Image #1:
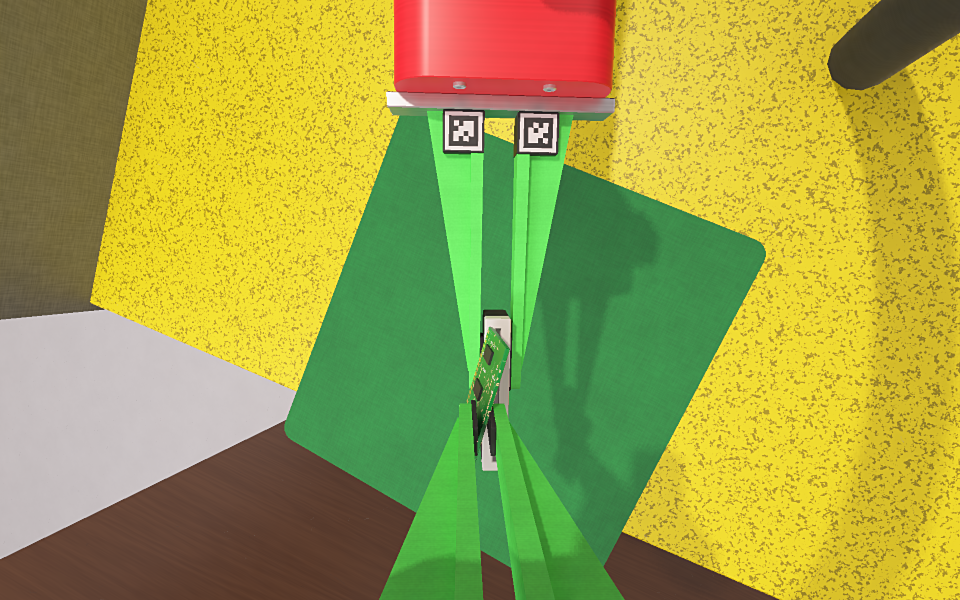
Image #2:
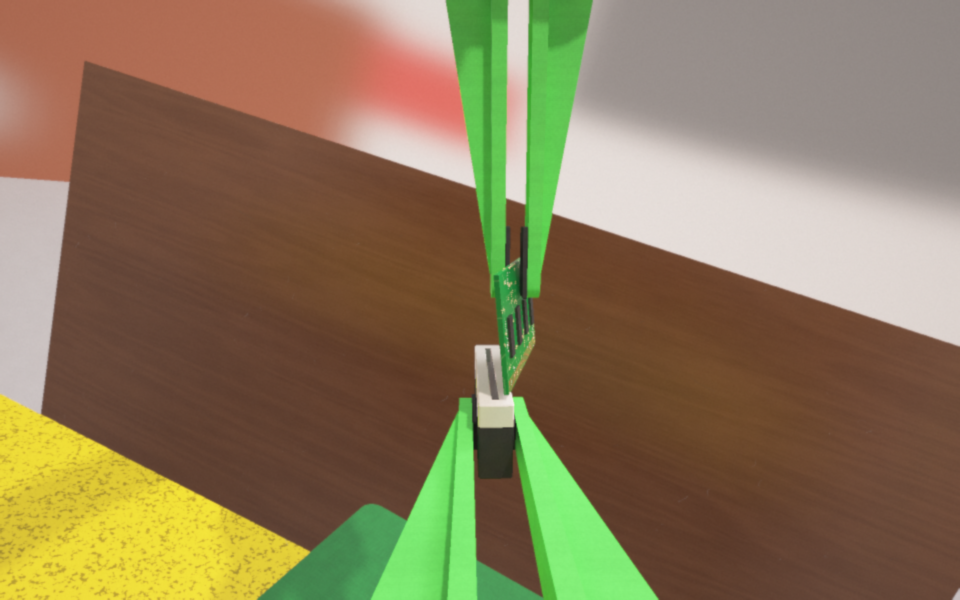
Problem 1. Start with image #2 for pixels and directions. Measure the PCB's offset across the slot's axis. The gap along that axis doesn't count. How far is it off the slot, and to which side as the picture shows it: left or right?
11.0 mm to the right

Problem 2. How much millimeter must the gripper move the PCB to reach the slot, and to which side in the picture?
11.0 mm to the left

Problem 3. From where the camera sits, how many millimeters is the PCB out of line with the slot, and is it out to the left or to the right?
11.0 mm, to the right

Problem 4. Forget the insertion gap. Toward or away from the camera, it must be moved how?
Away from the camera

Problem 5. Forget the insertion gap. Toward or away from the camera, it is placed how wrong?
Too much toward the camera

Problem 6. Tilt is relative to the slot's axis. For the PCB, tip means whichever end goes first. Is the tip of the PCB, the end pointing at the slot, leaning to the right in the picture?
Yes

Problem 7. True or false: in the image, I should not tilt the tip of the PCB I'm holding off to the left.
False
